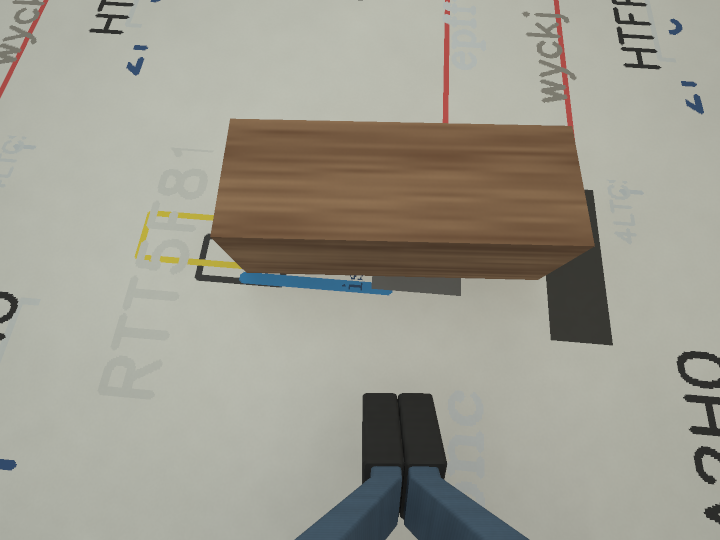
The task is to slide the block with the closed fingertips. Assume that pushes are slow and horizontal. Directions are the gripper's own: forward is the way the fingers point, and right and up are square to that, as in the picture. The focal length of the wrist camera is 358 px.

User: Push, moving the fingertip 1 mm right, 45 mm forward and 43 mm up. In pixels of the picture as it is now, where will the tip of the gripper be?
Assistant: (394, 220)

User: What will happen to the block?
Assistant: It slides along with almost no turn.

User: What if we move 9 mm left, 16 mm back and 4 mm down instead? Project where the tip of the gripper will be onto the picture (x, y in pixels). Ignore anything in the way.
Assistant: (364, 487)

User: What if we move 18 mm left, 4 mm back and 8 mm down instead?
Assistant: (329, 454)

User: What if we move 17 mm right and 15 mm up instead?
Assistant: (462, 382)
